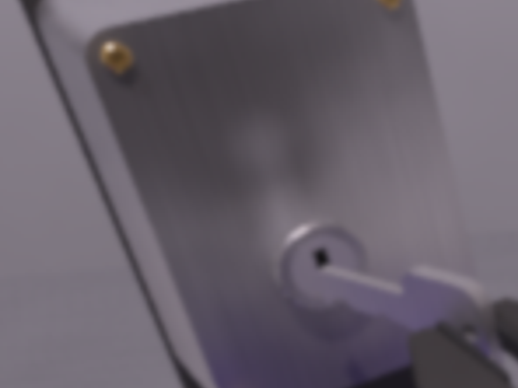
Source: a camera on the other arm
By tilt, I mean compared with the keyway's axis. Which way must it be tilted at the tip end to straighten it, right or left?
right
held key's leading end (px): [318, 282]
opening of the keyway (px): [324, 267]
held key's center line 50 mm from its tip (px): [491, 333]
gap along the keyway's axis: 7 mm
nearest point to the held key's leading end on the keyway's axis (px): [336, 277]
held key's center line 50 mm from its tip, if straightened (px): [420, 371]
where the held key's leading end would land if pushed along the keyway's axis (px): [306, 272]
